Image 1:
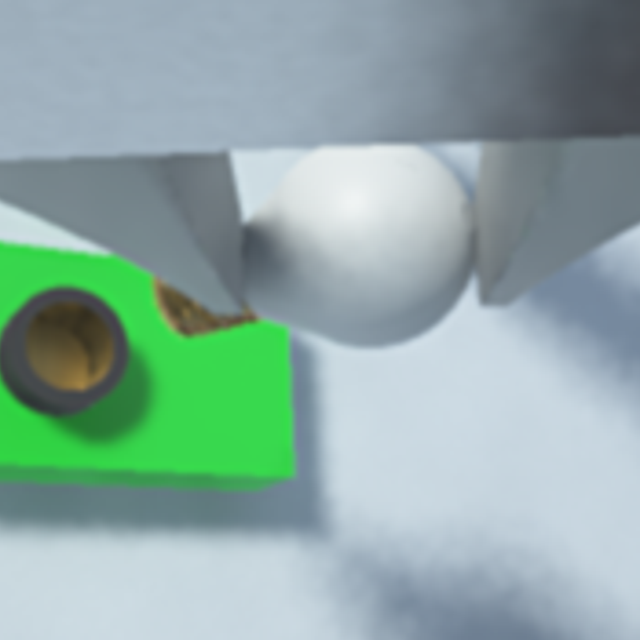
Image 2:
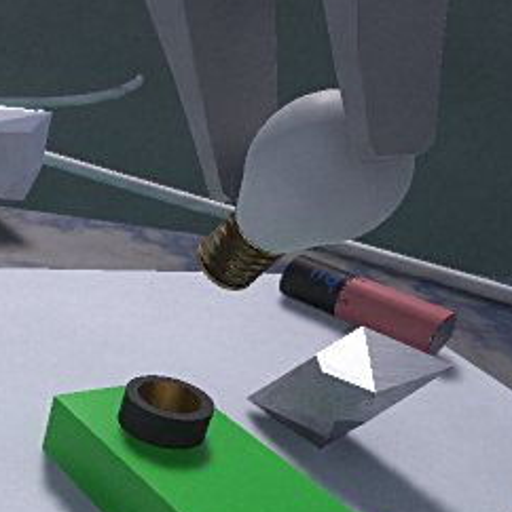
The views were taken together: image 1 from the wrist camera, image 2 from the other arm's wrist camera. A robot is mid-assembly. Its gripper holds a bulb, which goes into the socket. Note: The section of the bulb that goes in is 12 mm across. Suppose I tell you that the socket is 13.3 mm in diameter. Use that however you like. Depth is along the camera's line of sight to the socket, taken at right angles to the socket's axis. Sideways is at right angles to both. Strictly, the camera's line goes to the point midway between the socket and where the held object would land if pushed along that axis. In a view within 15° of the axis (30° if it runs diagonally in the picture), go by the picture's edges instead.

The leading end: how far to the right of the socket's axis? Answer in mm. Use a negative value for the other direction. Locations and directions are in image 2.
2.1
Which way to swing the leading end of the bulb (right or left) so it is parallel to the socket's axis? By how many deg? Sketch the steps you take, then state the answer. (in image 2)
Leading end at (222, 266)
30 mm back along its center line: (341, 153)
If it were straight, that would be at (275, 101)
The difference has a component of 78.4 px right
At about 6.64 px/mm, that's 78.4 / 6.64 = 11.8 mm
Its rear end leans asin(11.8 / 30) = 23° that way, so its leading end points left
=> 23 degrees right
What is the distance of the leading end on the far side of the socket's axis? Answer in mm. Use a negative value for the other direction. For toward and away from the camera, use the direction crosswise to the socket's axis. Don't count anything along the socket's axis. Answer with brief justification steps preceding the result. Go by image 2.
Image 2: leading end at (222, 266), socket at (169, 396)
Image 1: leading end at (179, 292), socket at (70, 344)
Let g be the gap along the axis, d the offset away from image 2's camera, and s the offset to the right in image 2
s ≈ 2.1 mm
In image 2 it looks 26.1 mm out along the axis: 0.89 g + 0.46 d = 26.1
In image 1 it looks 4.0 mm across the axis (down is positive): -1.0 d + 0.02 s = 4.0
Solving: g = 31.4 mm, d = -4.0 mm
=> -4.0
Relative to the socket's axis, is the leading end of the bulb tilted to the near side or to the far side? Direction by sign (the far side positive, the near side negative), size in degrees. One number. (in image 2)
22
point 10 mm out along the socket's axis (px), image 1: (91, 326)
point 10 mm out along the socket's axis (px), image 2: (182, 355)
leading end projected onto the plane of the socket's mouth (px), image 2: (177, 408)
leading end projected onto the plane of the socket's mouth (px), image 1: (98, 356)
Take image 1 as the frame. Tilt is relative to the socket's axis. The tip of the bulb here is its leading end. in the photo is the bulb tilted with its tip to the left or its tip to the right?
left
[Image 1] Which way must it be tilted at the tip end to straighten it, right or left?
right
